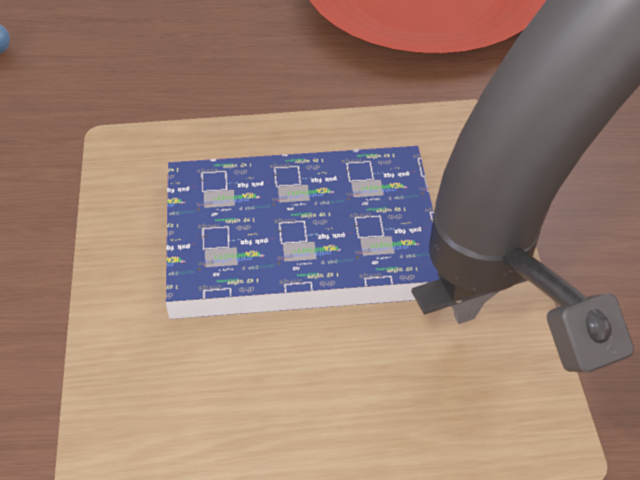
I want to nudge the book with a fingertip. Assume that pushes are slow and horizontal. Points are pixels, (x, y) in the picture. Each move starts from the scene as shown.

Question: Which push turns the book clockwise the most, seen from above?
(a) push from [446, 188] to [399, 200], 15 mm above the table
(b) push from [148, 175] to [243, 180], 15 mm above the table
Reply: (b)

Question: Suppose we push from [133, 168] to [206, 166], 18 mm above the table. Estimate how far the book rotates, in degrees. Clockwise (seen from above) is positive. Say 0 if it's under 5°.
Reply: 9

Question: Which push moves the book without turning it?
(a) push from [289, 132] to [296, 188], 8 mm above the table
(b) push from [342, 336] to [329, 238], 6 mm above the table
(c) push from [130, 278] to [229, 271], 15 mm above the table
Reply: (a)
